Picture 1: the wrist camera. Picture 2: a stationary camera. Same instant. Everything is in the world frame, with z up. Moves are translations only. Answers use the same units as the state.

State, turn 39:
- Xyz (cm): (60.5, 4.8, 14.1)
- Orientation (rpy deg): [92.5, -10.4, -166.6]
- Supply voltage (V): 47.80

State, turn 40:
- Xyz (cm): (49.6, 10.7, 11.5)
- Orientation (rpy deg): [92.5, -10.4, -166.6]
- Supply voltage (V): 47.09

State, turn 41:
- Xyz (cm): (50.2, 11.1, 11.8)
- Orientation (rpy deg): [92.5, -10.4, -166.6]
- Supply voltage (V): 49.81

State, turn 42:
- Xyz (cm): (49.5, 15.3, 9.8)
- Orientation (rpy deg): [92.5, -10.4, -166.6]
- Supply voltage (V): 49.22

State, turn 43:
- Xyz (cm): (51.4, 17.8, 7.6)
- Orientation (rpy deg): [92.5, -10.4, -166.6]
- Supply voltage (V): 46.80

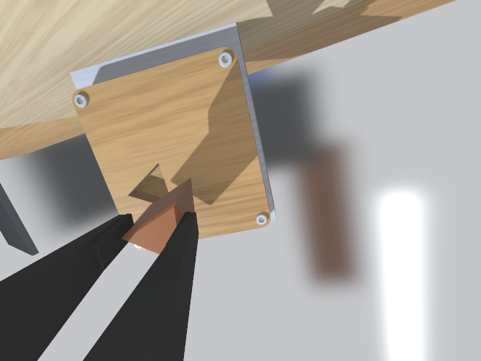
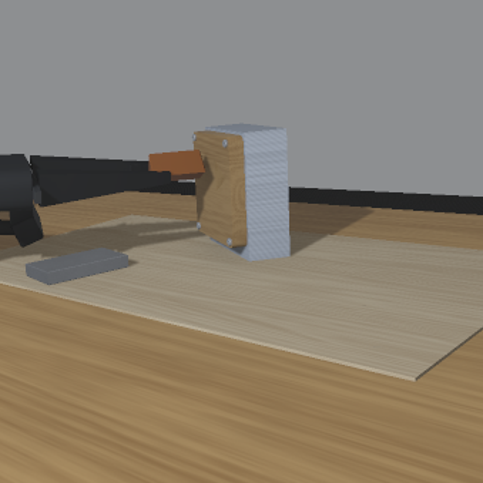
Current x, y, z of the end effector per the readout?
(51.4, 17.8, 7.6)
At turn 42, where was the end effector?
(49.5, 15.3, 9.8)
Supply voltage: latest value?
46.80 V
